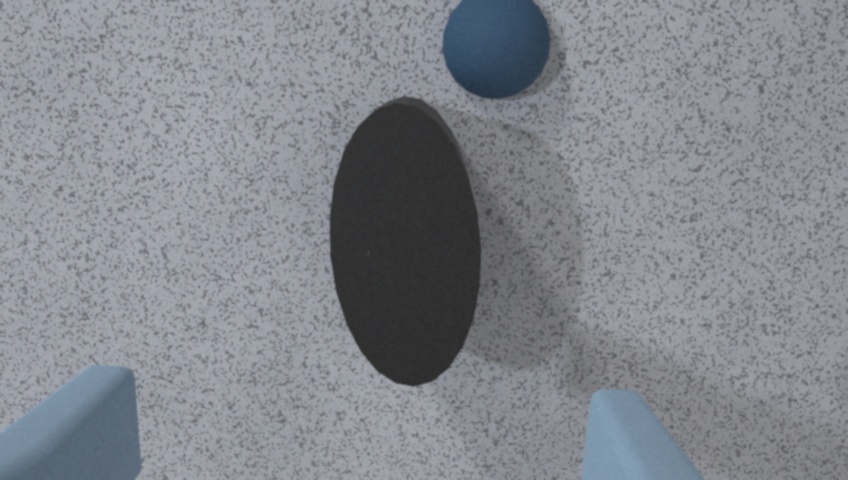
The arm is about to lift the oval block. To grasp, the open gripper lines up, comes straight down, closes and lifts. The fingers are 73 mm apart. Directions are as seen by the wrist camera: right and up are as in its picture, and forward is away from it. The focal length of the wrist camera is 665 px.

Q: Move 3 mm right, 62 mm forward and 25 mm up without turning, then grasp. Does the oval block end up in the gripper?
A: No
